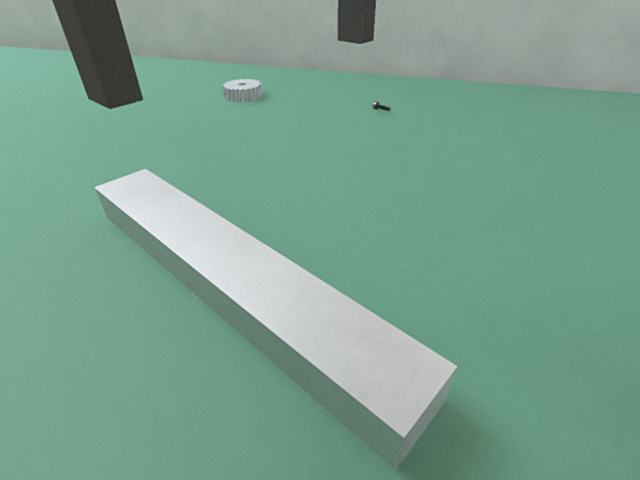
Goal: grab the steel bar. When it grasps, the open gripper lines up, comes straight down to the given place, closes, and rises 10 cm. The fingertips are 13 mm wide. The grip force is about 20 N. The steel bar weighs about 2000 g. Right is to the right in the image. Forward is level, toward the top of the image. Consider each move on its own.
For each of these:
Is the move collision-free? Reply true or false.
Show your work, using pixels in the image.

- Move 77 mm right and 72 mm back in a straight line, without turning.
Path of the gripper's tip: (263, 63) to (569, 137)
Height above the table: 127 mm to 127 mm
Nothing is in the way.
Answer: true

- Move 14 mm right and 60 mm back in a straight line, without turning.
Path of the gripper's tip: (263, 63) to (290, 121)
Height above the table: 127 mm to 127 mm
Nothing is in the way.
Answer: true
